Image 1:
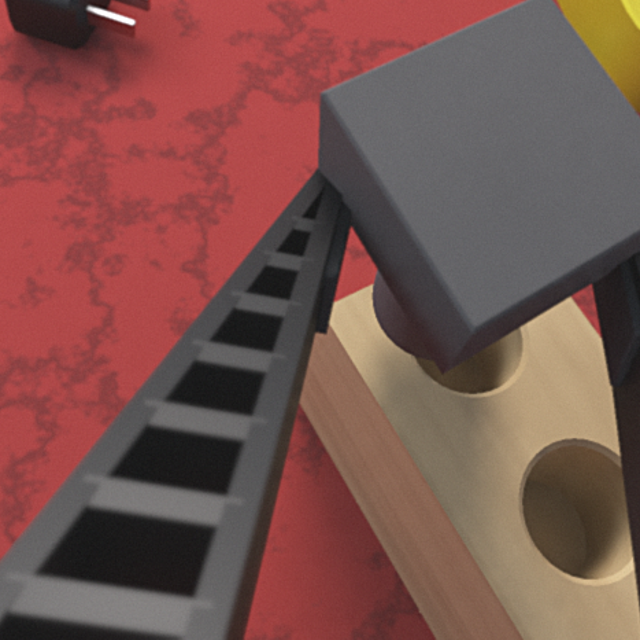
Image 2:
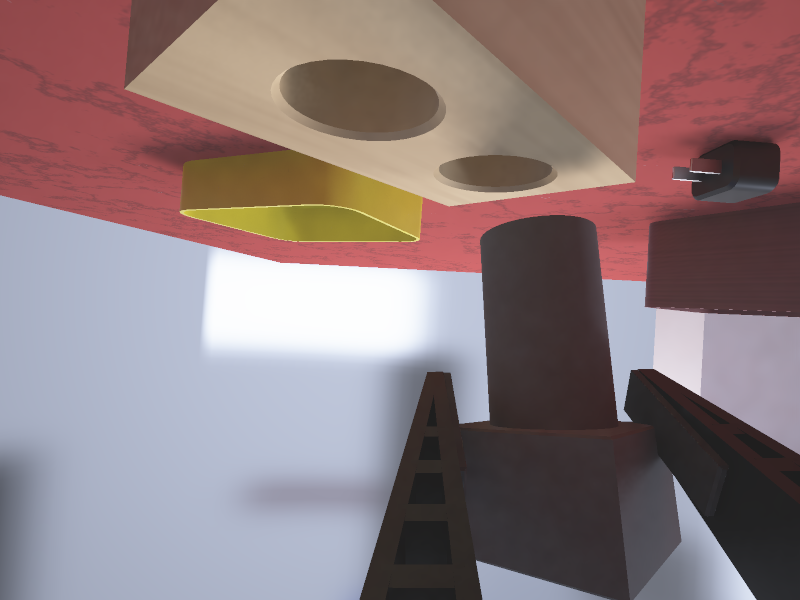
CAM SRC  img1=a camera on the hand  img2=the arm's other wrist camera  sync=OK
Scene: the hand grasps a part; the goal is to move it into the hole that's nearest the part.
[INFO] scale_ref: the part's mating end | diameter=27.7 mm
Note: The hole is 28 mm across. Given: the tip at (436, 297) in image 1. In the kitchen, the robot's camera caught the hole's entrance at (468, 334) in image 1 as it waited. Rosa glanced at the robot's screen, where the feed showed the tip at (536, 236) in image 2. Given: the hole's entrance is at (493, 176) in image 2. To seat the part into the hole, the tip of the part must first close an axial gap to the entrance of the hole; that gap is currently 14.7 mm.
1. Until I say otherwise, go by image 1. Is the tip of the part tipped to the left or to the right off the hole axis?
right

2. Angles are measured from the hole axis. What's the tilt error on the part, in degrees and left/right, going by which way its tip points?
6° right

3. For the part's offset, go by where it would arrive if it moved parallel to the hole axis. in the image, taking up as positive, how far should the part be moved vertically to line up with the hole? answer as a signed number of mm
-1 mm

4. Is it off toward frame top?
Yes

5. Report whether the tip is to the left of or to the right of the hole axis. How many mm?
left, 11 mm

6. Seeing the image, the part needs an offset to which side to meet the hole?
The right

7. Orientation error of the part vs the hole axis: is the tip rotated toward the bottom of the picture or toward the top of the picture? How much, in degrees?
up, 10°

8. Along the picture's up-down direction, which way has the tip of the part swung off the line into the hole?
Upward
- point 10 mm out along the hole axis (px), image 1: (480, 316)
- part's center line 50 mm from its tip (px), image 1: (482, 205)
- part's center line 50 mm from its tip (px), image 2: (553, 445)
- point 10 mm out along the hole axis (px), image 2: (491, 215)
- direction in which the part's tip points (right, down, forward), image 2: [-0.01, -0.98, 0.21]
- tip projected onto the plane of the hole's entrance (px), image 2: (539, 178)
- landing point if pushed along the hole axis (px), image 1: (420, 325)

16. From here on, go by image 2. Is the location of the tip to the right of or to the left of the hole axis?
right

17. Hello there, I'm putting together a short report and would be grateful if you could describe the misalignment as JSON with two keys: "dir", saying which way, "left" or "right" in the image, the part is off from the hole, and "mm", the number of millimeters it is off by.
{"dir": "right", "mm": 11}
